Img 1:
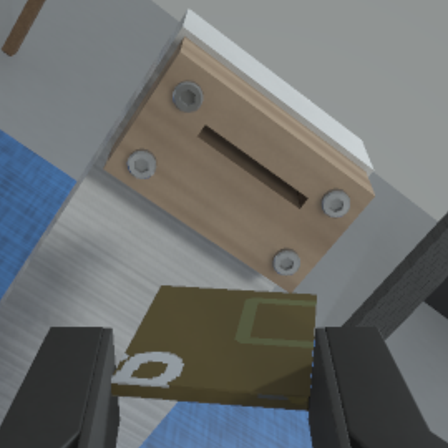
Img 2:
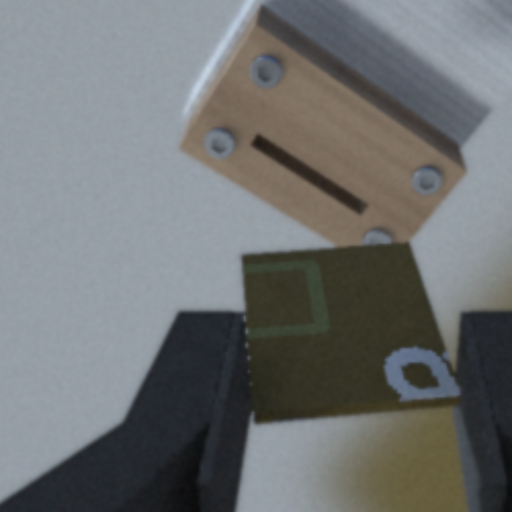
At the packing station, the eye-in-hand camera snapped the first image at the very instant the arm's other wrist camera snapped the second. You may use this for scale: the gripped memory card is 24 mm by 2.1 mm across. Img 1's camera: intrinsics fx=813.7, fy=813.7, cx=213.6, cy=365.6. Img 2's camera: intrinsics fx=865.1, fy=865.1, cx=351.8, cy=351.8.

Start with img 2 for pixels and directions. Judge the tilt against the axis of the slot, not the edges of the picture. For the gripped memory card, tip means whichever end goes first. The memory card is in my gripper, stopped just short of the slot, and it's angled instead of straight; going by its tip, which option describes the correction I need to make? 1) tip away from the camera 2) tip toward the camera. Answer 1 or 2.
1

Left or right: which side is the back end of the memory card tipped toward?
Right

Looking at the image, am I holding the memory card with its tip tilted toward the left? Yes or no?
Yes

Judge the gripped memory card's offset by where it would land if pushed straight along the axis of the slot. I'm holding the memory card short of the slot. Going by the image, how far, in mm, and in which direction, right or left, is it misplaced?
2.7 mm, right

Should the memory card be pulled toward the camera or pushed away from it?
pushed

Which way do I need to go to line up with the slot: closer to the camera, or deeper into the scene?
Deeper into the scene.

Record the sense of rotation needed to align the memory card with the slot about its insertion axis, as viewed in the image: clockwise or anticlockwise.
clockwise

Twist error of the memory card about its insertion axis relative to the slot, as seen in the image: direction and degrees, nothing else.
counterclockwise 35.4°

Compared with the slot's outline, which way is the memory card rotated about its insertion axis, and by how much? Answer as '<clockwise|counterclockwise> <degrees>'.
counterclockwise 35.4
